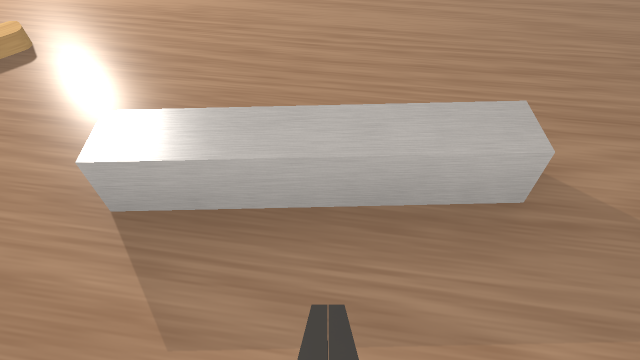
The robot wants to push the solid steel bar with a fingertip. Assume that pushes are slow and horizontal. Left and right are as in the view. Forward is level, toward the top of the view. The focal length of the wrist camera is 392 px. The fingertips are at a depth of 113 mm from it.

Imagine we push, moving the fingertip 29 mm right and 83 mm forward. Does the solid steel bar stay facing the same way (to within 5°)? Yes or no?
No

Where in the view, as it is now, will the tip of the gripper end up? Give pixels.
[394, 125]

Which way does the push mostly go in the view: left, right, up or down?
up

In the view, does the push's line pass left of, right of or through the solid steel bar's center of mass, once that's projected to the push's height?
Right of it

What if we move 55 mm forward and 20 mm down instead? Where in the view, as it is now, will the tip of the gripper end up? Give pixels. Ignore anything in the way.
[326, 208]

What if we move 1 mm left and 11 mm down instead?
[323, 334]

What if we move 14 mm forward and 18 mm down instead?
[327, 298]

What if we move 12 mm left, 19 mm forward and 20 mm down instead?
[294, 289]
